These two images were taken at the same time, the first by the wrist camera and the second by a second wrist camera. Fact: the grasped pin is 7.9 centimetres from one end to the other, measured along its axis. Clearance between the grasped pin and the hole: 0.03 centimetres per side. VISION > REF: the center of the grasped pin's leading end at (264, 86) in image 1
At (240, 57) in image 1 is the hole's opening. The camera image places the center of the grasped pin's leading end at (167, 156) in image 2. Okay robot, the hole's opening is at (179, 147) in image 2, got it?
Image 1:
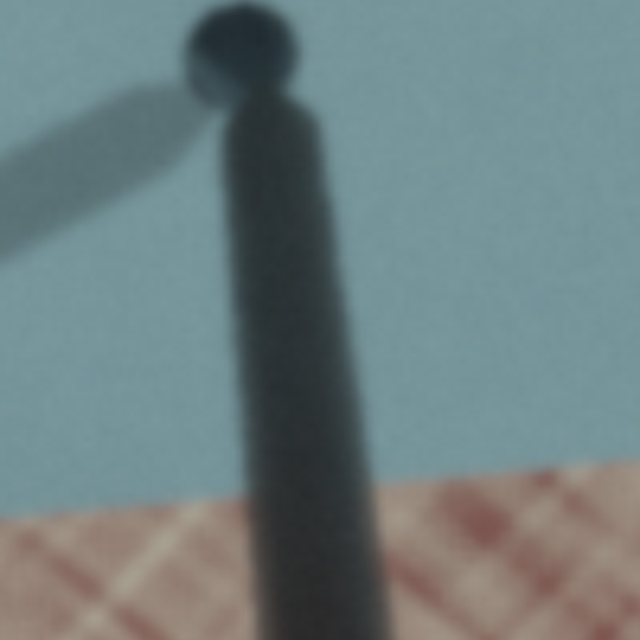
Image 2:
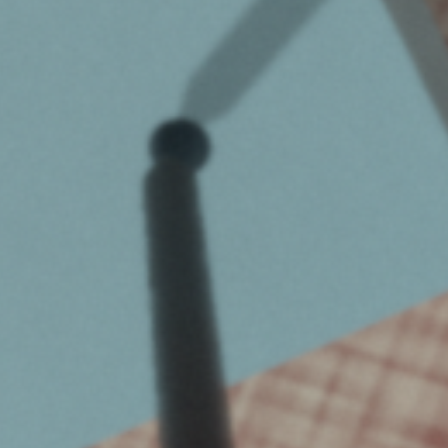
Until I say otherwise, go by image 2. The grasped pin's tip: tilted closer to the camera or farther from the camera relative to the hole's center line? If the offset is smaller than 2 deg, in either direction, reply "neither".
Farther
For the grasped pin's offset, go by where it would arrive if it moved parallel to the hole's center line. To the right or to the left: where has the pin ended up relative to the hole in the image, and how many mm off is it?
To the left, 1 mm
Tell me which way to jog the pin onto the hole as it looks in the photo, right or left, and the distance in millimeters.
Right, 1 millimeter
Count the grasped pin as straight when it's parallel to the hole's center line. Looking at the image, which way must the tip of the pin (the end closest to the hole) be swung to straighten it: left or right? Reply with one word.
right
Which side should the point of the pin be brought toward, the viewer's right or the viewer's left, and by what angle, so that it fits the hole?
The viewer's right, 4.0°
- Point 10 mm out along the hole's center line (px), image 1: (279, 167)
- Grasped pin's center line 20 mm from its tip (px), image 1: (293, 343)
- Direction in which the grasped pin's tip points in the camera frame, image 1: [-0.06, -0.20, 0.98]
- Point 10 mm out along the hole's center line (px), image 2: (174, 216)
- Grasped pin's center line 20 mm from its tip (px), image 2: (180, 290)
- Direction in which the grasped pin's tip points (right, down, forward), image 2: [-0.06, -0.20, 0.98]
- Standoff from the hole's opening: 2 mm
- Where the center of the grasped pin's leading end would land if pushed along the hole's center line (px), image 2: (168, 145)
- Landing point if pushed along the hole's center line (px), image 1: (258, 68)
